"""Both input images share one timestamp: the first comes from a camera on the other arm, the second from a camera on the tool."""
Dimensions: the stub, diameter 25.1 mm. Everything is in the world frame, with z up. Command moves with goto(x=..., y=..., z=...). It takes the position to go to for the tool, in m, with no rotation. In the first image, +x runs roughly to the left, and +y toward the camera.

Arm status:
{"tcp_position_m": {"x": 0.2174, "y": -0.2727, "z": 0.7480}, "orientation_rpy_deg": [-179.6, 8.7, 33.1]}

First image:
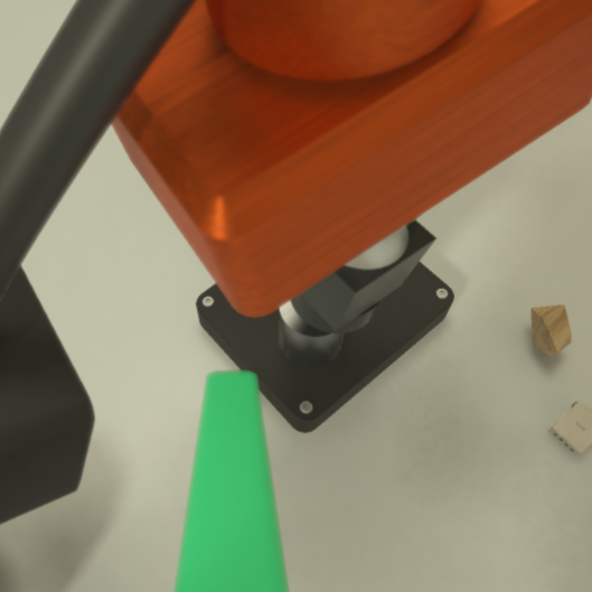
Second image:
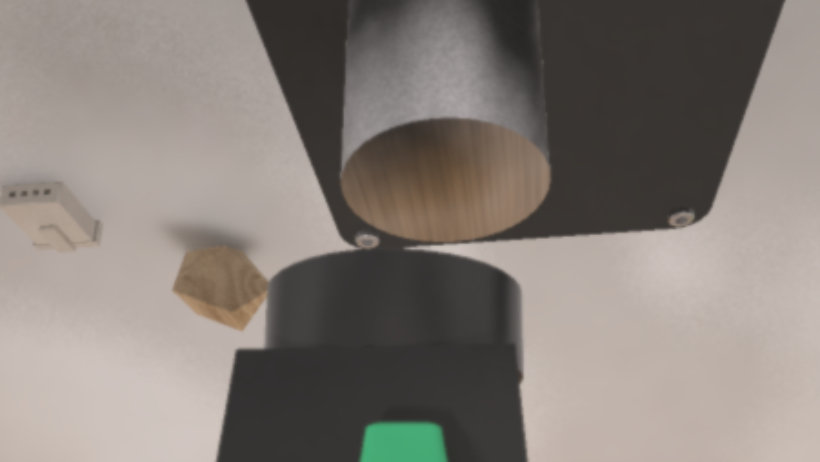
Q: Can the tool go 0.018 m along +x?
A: goto(x=0.2354, y=-0.2727, z=0.7480)

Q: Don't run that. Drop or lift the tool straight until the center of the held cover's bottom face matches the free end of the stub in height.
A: goto(x=0.2174, y=-0.2727, z=0.7344)
